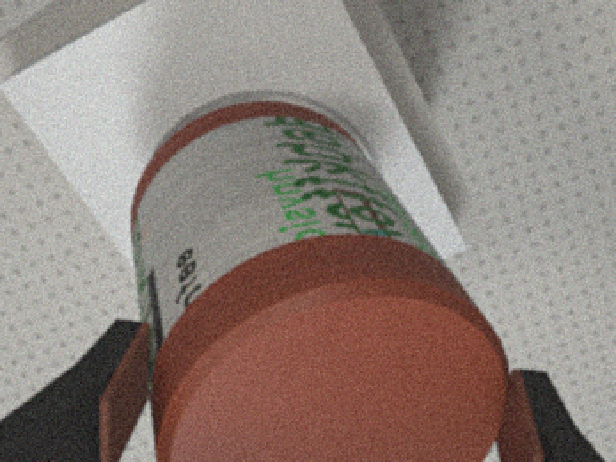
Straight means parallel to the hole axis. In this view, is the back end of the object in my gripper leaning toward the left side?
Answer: No

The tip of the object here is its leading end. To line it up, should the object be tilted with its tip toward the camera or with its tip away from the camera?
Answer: Tilt it 4° with its tip away from the camera.

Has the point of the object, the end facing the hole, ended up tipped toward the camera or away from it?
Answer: Toward the camera

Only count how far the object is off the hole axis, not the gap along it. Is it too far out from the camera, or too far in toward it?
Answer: Too far in toward the camera, 6.4 mm.

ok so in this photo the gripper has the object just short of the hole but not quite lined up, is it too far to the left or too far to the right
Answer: too far to the left

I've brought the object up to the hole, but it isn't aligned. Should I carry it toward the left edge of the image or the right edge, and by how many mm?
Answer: The right edge, 2.6 mm

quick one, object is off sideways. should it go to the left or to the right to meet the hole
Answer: to the right
